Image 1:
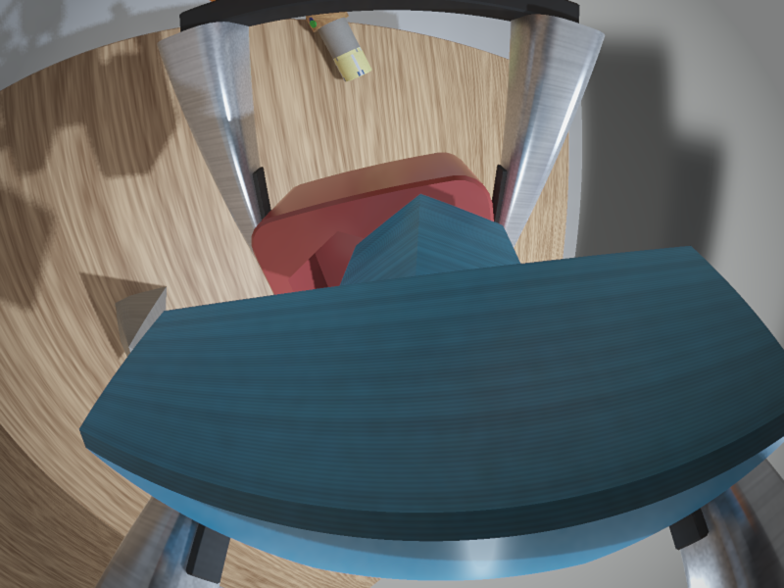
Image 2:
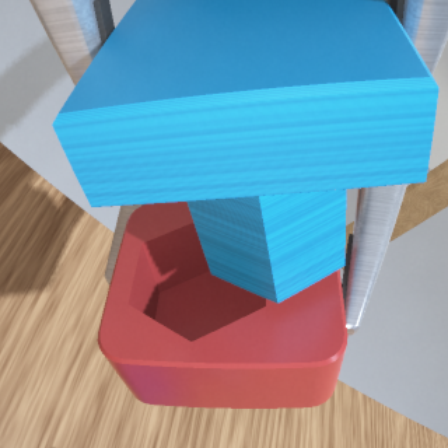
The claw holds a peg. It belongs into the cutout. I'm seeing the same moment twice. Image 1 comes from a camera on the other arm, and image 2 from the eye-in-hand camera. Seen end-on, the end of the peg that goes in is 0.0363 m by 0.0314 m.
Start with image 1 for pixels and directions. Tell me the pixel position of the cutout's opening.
(360, 298)

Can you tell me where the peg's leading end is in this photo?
(434, 271)

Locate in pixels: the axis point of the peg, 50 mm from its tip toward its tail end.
(432, 512)

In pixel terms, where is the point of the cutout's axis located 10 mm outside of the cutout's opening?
(356, 325)

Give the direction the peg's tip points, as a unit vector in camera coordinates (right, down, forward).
[0.10, -0.60, 0.80]

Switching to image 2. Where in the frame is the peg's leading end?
(277, 241)

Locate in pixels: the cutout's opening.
(199, 273)

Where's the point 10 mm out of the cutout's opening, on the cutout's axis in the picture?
(193, 247)

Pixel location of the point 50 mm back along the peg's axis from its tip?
(249, 56)

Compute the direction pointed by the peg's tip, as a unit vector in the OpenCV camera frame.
[0.11, 0.75, 0.65]

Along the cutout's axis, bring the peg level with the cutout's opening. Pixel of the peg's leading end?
(277, 251)

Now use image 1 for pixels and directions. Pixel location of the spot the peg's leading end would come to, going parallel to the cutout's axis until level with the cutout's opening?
(432, 262)

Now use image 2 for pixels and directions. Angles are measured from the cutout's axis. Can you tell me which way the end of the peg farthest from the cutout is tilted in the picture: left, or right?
Left

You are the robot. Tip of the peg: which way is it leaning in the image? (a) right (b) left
a

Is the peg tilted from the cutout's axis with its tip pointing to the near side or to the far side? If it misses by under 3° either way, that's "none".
none

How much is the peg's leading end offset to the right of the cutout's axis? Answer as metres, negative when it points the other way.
0.0200

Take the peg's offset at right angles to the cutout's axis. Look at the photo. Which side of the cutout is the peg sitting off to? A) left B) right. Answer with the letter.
B

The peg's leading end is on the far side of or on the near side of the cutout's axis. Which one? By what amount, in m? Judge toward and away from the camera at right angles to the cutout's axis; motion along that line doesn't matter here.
far side, 0.0040 m

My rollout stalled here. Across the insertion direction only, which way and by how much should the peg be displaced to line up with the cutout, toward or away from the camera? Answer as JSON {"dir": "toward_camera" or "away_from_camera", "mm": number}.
{"dir": "toward_camera", "mm": 4.0}

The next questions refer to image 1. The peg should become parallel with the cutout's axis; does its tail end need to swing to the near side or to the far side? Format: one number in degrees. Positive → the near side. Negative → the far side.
1

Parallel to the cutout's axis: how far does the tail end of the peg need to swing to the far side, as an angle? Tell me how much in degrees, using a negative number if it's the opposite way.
-1
